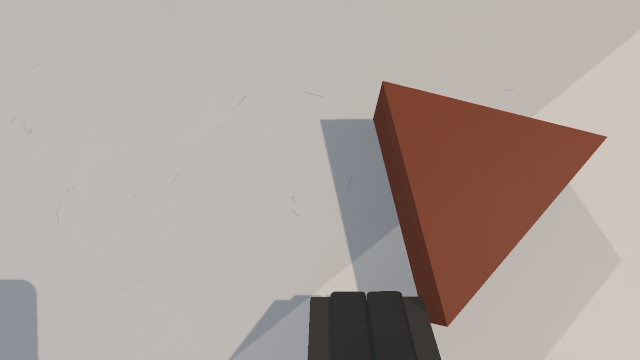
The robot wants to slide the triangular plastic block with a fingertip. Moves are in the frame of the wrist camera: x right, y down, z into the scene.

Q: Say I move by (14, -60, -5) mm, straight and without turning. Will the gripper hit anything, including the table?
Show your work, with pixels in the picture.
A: Path of the gripper's tip: (365, 316) to (421, 86)
Height above the table: 12 mm to 32 mm
After 6 mm, a finger hits the triangular plastic block at (427, 274).
Answer: Yes

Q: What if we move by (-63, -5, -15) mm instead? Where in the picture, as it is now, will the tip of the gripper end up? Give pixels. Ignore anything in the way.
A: (104, 312)

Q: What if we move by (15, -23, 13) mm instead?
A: (410, 225)
